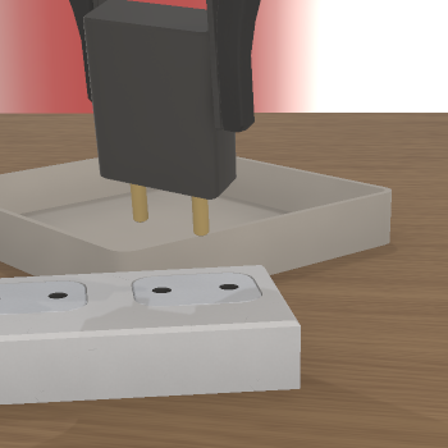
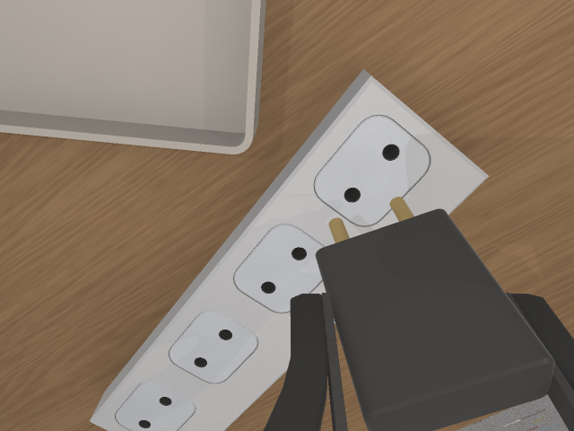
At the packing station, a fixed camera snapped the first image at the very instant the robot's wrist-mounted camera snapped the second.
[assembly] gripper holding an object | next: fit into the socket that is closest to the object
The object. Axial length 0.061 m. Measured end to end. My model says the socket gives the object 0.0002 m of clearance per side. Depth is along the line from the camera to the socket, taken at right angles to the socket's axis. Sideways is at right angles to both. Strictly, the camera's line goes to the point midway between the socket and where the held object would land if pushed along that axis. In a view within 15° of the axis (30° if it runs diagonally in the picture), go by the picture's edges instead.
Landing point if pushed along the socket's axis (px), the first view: (172, 289)

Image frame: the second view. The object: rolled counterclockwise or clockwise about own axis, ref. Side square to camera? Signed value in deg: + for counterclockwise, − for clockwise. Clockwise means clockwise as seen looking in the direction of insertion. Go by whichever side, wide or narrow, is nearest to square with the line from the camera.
-8.8
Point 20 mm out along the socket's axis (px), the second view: (381, 197)

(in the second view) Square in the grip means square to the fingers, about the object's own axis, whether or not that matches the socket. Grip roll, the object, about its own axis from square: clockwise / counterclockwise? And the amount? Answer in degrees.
17.4° counterclockwise

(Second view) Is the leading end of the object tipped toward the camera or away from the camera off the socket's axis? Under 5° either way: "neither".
Toward
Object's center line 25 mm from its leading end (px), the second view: (394, 271)
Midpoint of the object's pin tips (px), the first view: (170, 226)
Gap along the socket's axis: 19 mm
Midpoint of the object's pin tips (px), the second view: (365, 212)

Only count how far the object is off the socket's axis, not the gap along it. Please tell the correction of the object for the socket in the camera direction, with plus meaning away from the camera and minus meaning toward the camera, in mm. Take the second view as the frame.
-3 mm

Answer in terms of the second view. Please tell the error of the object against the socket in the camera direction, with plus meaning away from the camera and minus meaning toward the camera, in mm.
+3 mm
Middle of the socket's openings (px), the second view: (371, 174)

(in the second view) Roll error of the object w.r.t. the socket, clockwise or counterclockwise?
Clockwise

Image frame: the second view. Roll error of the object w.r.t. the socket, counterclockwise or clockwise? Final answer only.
Clockwise
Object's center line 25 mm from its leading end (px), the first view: (165, 144)

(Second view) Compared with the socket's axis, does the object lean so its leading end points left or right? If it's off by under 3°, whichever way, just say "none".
Left

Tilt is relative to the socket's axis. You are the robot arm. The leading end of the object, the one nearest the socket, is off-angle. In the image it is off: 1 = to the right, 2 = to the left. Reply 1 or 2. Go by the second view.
2
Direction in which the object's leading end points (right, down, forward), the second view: [-0.15, -0.61, 0.78]

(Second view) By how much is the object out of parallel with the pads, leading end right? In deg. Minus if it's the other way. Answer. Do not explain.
-8.7
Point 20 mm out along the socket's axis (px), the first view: (194, 219)
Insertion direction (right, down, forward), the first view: [0.04, 0.95, 0.32]
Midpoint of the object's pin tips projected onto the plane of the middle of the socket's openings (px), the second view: (358, 189)
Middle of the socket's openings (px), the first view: (195, 288)

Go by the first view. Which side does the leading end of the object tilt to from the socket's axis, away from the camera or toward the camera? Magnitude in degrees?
16.4° away
